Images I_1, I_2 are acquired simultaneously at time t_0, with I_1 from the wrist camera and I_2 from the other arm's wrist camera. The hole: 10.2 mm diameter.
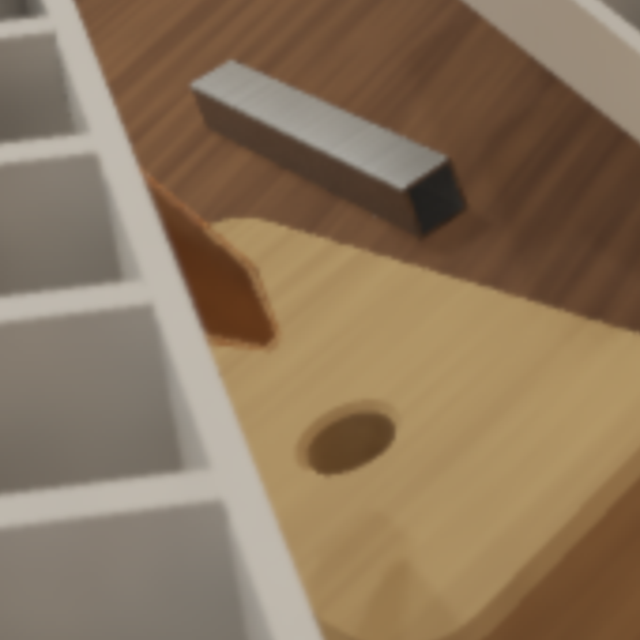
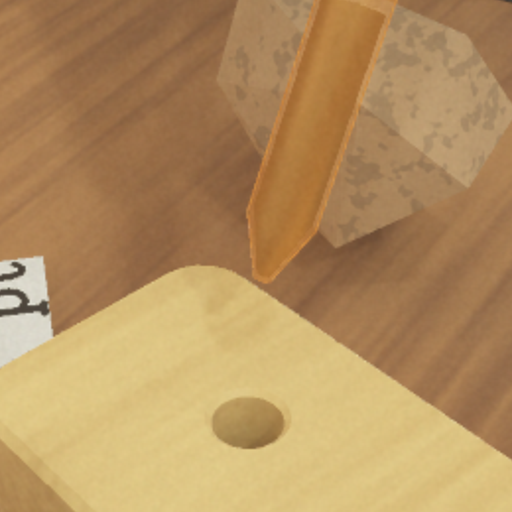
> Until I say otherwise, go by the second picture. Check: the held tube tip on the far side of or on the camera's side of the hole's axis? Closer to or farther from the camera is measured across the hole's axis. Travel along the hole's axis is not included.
far side

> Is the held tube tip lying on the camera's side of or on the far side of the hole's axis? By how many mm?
7.5 mm to the far side

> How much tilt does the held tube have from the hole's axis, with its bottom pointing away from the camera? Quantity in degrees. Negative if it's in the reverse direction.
-19

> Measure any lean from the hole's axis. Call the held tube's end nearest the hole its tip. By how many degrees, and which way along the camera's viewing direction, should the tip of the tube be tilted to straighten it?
19° away from the camera

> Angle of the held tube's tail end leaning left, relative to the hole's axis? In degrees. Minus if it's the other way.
-17

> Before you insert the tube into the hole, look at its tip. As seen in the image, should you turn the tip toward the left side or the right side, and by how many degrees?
The right side, 17 degrees
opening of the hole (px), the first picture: [348, 436]
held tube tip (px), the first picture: [271, 340]
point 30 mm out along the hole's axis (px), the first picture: [255, 205]
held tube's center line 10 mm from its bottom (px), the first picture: [211, 292]
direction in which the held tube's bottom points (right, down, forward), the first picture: [0.54, 0.62, 0.58]
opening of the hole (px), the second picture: [247, 417]
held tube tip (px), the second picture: [262, 279]
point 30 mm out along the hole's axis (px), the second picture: [248, 246]
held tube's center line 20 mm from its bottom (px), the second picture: [309, 137]
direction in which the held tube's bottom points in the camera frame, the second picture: [-0.25, 0.87, 0.41]
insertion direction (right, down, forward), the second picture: [0.07, 0.74, 0.67]
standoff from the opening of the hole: 18.8 mm
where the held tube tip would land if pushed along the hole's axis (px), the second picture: [260, 380]
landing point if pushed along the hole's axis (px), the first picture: [331, 485]
